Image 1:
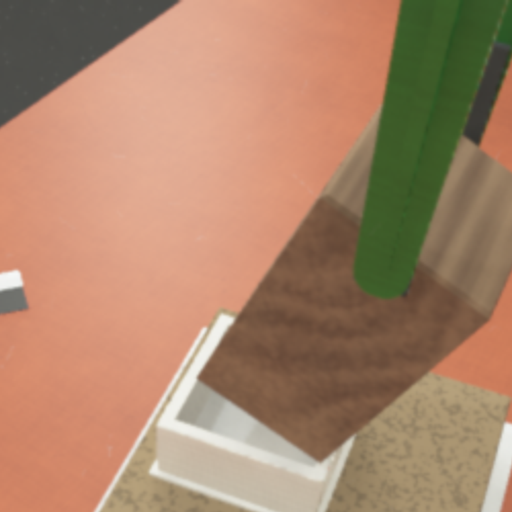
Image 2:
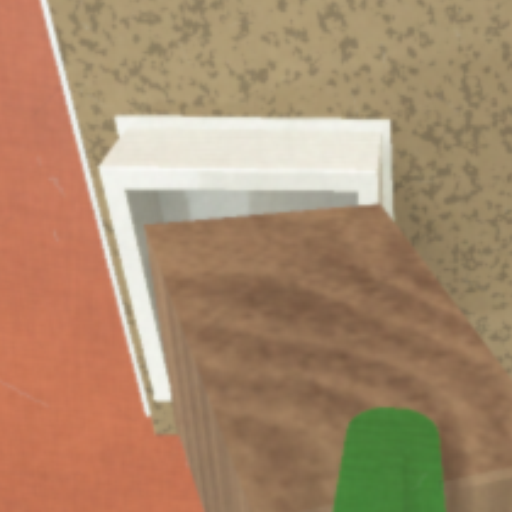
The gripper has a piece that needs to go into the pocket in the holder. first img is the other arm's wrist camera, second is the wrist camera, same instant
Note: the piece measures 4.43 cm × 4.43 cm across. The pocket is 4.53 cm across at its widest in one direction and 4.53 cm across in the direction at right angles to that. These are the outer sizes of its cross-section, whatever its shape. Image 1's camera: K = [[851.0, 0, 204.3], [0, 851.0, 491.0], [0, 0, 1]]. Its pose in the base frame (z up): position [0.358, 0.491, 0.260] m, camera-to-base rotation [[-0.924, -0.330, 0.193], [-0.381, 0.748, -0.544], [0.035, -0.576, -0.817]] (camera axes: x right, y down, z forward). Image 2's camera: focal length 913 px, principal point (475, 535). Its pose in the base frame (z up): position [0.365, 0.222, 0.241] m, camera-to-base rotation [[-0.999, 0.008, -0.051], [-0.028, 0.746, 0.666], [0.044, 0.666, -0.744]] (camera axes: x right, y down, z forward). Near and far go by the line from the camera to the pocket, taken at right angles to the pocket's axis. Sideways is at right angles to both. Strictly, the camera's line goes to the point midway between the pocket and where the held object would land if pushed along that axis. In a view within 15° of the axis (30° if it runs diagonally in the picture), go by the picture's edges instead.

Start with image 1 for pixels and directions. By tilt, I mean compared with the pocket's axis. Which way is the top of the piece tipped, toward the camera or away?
toward

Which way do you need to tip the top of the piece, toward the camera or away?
away

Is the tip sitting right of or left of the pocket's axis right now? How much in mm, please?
Right, 4.8 mm

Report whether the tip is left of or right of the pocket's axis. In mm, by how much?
Right, 4.8 mm

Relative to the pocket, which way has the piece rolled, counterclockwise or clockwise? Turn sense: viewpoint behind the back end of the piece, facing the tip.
Clockwise

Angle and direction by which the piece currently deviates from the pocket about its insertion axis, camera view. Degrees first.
4° clockwise

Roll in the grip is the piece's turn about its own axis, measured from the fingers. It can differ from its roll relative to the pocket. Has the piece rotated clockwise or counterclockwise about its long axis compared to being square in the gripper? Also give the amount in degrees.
Counterclockwise, 1 degree

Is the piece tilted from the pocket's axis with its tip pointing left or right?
Left

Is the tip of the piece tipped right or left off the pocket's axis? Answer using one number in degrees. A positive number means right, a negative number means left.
-20
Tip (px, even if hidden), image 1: (287, 370)
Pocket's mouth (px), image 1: (268, 391)
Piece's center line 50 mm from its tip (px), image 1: (371, 275)
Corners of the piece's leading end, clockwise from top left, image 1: (259, 286), (368, 363), (317, 460), (198, 379)
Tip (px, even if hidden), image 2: (272, 315)
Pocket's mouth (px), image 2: (256, 296)
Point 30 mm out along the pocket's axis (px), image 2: (235, 371)
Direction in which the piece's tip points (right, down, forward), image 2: [-0.40, -0.67, 0.62]
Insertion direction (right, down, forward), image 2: [-0.04, -0.67, 0.74]
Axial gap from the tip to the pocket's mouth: 10.4 mm
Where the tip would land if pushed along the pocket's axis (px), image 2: (278, 291)
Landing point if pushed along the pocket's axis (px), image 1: (283, 393)

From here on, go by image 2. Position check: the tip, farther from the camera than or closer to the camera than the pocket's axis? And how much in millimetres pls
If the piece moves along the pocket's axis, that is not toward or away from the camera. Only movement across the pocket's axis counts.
Closer, 2.7 mm
